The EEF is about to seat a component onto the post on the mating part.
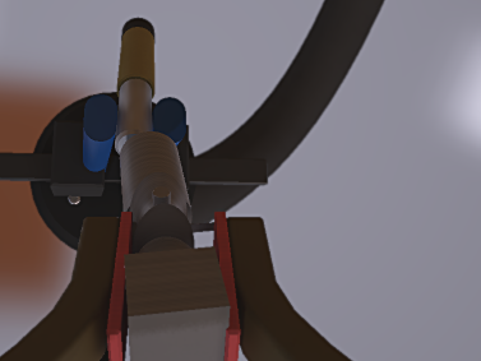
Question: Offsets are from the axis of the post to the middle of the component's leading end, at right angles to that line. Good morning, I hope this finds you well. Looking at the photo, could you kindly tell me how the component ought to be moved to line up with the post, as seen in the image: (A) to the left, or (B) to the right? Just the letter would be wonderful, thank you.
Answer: A

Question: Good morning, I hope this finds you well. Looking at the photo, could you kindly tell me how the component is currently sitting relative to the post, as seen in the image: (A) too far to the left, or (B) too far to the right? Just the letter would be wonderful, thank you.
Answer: B

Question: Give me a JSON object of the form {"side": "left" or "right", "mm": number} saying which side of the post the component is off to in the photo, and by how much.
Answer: {"side": "right", "mm": 4.0}

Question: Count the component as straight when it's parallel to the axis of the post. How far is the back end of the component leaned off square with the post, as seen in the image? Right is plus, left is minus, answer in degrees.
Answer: 5°

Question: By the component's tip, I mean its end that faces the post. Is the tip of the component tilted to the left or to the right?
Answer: The tip is tilted to the left.

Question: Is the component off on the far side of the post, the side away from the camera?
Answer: No
